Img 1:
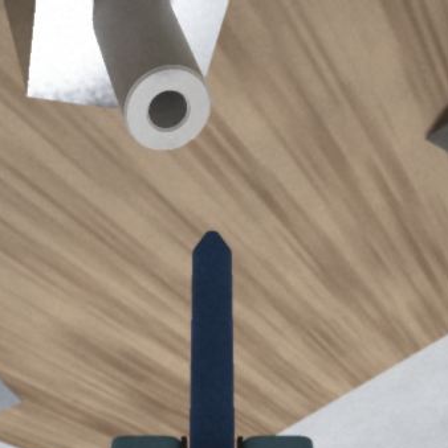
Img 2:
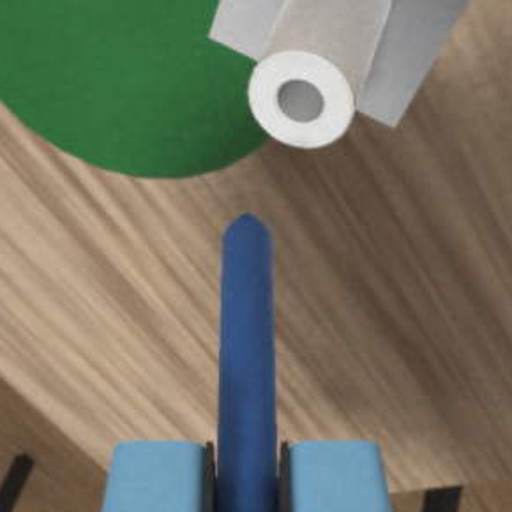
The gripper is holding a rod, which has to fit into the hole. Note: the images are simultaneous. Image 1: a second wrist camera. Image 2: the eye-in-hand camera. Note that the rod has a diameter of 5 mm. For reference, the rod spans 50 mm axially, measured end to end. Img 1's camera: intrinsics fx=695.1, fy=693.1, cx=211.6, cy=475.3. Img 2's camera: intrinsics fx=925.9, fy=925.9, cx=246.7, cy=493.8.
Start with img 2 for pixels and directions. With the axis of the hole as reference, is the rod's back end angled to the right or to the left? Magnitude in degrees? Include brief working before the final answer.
Tip at (247, 221)
30 mm back along its center line: (247, 457)
If it were straight, that would be at (150, 460)
The difference has a component of 86.3 px to the right
At about 12.05 px/mm, that's 86.3 / 12.05 = 7.2 mm
Its back end leans asin(7.2 / 30) = 14° that way, so its tip points to the left
Final answer: Right, 14°
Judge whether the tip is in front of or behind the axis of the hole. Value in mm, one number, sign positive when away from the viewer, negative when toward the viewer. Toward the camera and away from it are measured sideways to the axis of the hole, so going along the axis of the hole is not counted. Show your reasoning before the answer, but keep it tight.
Img 2: tip at (247, 221), hole at (299, 103)
Img 1: tip at (212, 236), hole at (168, 111)
Let g be the gap along the axis, d the offset away from img 2's camera, and s the offset to the right in img 2
s ≈ -0.5 mm
In img 2 it looks 12.0 mm out along the axis: 0.61 g + 0.79 d = 12.0
In img 1 it looks 14.9 mm out along the axis: 0.59 g - 0.68 d - 0.45 s = 14.9
Solving: g = 22.4 mm, d = -2.1 mm
Final answer: -2.1
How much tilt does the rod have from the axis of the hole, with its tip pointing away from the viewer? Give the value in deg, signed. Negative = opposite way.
9
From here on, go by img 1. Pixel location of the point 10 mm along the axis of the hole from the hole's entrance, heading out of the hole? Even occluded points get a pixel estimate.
(187, 157)
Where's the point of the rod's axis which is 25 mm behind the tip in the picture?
(212, 408)
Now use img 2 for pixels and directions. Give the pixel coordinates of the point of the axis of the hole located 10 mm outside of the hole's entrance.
(277, 159)
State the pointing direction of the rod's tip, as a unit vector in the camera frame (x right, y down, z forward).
[0.00, -0.81, 0.58]
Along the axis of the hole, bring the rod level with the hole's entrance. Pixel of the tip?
(301, 86)
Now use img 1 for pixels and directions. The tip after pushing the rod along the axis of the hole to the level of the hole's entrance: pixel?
(168, 126)
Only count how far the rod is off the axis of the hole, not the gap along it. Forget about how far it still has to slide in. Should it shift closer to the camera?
Yes
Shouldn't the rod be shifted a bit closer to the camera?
Yes
